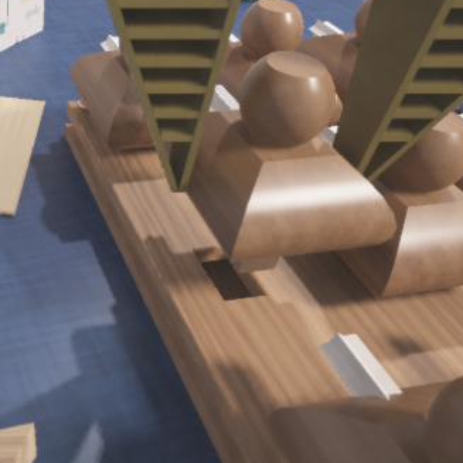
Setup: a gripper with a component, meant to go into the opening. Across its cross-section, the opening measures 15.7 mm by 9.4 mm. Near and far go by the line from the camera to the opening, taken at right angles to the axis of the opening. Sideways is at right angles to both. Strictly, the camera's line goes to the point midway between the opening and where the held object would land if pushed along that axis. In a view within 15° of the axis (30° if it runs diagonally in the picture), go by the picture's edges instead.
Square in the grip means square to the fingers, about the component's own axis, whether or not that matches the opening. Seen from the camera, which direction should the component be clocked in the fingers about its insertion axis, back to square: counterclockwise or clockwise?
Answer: clockwise
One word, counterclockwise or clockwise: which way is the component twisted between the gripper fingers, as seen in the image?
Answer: counterclockwise
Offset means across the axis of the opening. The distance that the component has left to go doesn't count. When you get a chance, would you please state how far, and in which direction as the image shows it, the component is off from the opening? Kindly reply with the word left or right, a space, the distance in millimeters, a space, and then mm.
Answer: right 1.2 mm
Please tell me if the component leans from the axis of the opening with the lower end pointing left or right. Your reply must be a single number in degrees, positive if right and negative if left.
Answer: 0.0
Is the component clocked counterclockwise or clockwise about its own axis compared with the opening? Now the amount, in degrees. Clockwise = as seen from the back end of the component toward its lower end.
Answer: clockwise, 0.7°
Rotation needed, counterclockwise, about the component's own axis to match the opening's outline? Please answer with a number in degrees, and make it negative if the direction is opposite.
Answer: 0.7
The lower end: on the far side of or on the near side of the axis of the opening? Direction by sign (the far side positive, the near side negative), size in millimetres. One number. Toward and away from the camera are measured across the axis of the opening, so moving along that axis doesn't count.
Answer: 1.8
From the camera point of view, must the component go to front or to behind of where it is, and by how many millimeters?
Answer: To front, 1.8 mm
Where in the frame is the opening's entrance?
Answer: (227, 271)
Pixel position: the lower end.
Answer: (240, 249)
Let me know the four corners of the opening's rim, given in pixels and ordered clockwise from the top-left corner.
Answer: (193, 250), (230, 245), (264, 294), (224, 299)
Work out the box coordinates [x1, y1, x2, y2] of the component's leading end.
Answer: [209, 226, 272, 273]
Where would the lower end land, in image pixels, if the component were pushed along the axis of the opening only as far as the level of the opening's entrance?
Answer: (234, 267)
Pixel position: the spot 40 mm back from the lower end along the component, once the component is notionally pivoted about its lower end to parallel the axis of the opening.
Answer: (287, 92)
